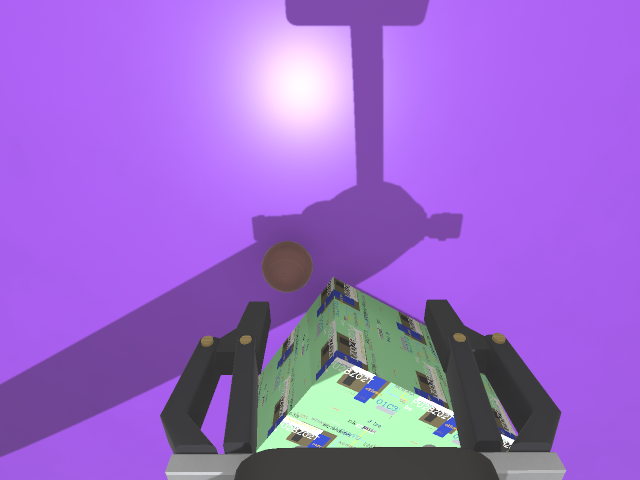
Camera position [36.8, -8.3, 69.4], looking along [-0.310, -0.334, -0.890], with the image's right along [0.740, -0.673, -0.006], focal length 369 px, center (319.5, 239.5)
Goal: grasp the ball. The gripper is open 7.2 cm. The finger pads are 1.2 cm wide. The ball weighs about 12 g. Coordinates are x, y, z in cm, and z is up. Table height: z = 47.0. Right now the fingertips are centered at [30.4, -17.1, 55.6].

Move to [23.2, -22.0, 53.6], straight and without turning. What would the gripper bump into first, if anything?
The box

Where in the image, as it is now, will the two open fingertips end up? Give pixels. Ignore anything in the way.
[249, 401] and [366, 400]

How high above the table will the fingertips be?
6.6 cm
